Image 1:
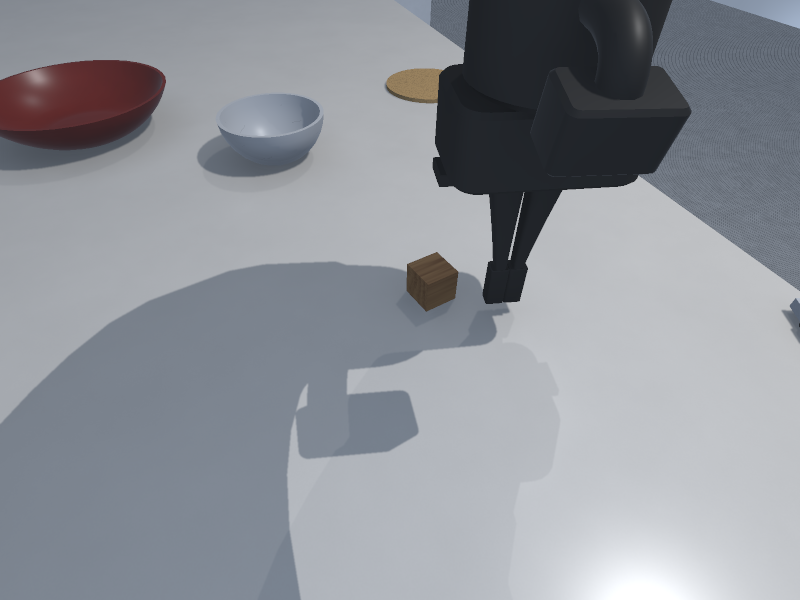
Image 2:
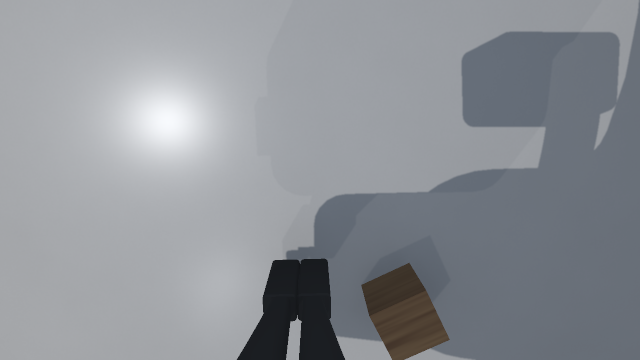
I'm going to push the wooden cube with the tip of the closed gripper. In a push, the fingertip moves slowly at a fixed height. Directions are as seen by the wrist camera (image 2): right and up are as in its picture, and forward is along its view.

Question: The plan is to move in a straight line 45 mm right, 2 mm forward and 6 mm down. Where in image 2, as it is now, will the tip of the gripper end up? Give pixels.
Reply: [418, 285]

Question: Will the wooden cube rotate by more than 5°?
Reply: Yes
